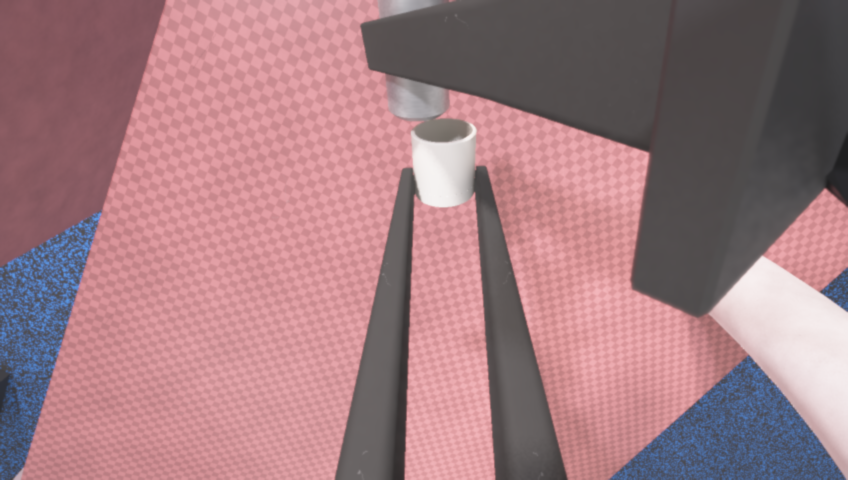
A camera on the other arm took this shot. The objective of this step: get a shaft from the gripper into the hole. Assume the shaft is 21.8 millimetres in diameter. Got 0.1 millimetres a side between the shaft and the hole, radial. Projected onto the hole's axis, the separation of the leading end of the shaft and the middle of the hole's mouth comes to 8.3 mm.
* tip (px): (419, 111)
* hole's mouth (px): (443, 130)
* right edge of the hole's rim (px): (472, 128)
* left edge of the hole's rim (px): (414, 131)
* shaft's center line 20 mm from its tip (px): (416, 52)
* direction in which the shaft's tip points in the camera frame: [0.05, 0.79, 0.61]
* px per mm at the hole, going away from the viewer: 1.1
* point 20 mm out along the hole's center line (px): (442, 74)
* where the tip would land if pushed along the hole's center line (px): (420, 133)
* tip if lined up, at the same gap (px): (443, 108)
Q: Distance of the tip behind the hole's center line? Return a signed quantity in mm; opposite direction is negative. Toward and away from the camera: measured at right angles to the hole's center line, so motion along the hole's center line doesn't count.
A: -2.6
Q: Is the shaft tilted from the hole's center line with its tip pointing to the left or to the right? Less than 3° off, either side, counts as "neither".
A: neither
